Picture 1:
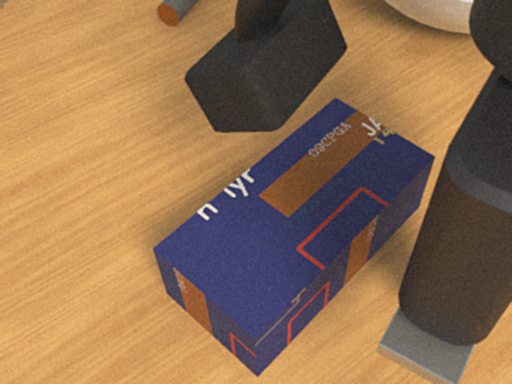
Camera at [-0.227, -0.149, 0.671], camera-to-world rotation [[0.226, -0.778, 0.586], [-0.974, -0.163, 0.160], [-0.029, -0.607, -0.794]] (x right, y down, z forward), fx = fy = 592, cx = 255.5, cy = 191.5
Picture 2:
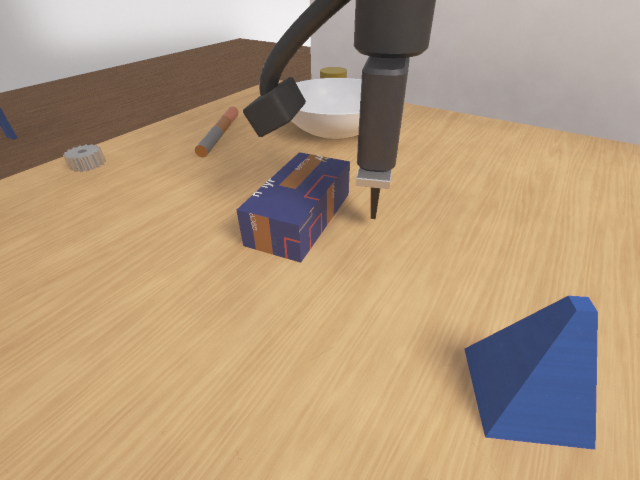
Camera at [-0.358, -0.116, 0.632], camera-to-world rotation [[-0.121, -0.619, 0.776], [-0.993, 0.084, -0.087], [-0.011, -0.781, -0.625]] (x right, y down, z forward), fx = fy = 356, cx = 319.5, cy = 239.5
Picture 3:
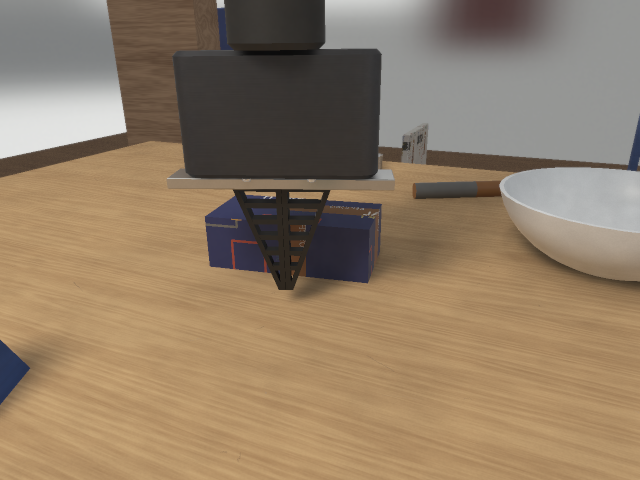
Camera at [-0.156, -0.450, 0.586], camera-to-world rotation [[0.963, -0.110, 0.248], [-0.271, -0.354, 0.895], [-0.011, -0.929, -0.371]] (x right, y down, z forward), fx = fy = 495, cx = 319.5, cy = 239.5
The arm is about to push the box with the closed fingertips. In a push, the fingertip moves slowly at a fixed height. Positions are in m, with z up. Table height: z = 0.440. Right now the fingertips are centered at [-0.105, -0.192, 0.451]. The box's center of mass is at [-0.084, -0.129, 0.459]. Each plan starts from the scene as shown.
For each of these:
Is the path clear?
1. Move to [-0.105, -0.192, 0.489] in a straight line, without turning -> Yes.
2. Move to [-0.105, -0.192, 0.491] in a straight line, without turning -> Yes.
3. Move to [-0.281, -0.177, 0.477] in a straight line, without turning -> Yes.
